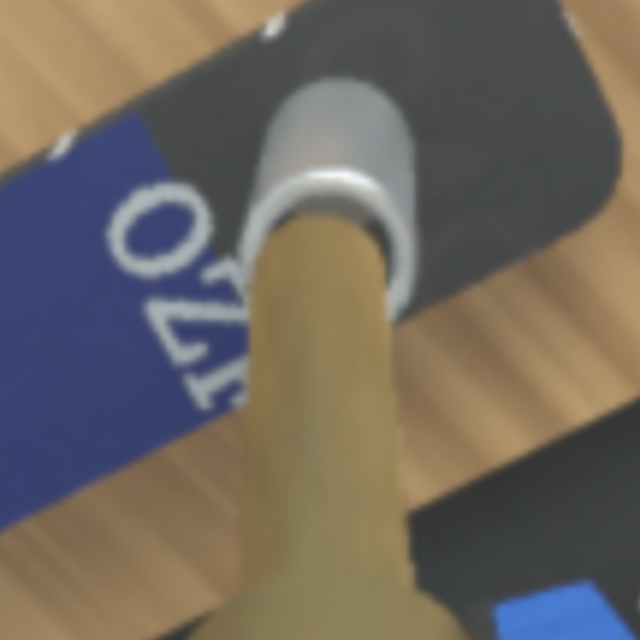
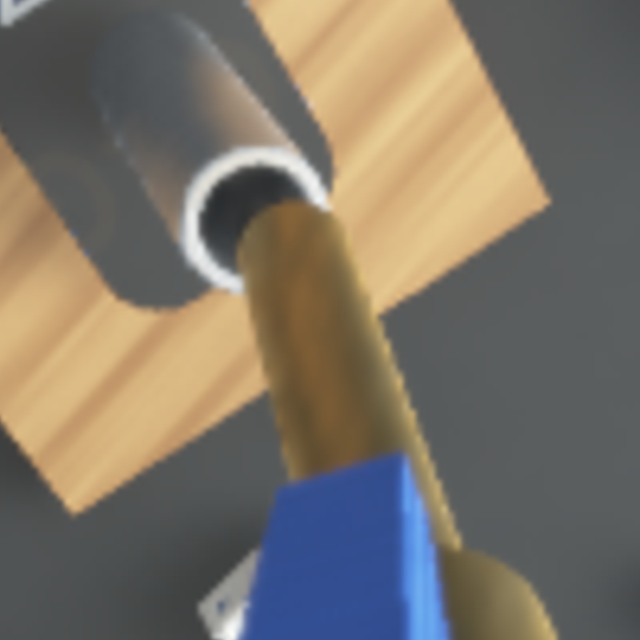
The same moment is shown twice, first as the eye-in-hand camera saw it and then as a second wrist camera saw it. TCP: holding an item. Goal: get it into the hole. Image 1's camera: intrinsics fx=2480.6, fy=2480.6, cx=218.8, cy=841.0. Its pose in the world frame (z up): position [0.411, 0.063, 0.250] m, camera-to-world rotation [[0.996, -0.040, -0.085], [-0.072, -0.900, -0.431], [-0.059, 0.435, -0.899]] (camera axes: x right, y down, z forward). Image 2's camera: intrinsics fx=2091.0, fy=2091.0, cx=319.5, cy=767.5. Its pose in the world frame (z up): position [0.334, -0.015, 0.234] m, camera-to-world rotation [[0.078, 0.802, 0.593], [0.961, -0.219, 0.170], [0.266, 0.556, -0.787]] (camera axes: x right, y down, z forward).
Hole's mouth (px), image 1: [328, 262]
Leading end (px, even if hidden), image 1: [317, 274]
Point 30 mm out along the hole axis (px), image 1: [319, 366]
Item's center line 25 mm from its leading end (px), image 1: [321, 415]
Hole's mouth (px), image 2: [255, 223]
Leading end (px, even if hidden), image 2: [292, 250]
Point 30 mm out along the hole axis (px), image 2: [349, 360]
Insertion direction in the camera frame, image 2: [-0.27, -0.56, 0.79]
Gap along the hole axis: 9 mm
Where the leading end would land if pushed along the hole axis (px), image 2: [267, 215]
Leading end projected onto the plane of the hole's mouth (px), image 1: [320, 248]
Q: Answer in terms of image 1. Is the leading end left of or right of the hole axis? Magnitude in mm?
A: 1 mm left
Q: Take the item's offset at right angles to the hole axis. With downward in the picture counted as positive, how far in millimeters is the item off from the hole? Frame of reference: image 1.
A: -1 mm
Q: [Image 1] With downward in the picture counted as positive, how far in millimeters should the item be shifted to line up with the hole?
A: +1 mm
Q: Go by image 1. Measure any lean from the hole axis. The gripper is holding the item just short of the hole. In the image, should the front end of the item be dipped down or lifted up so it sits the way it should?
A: down
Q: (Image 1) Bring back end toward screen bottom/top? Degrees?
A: Toward screen top, 8°
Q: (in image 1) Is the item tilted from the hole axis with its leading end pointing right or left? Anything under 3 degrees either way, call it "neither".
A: neither
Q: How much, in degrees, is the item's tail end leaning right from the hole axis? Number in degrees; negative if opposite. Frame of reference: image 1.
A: 2
